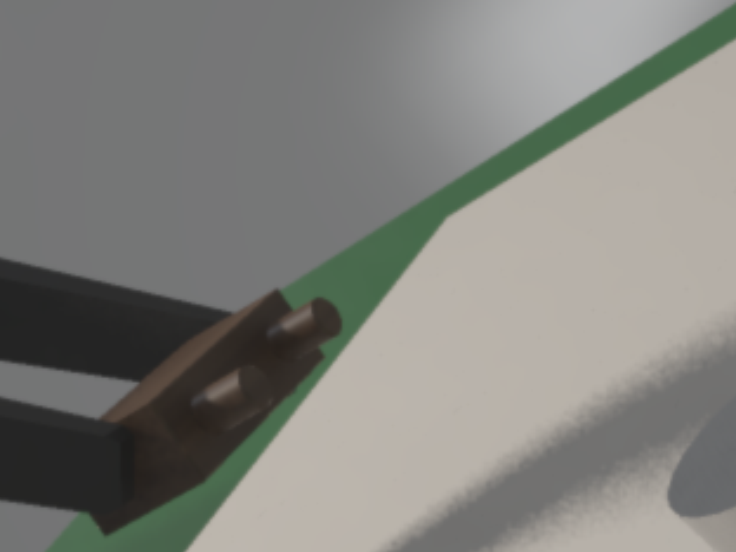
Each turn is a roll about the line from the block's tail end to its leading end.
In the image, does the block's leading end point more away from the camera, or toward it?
toward
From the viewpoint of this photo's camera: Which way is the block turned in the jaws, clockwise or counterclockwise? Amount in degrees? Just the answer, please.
7.5 deg counterclockwise
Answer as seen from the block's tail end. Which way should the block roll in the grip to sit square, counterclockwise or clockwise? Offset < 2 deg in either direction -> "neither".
counterclockwise
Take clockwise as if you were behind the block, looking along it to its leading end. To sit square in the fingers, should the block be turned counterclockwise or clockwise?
counterclockwise
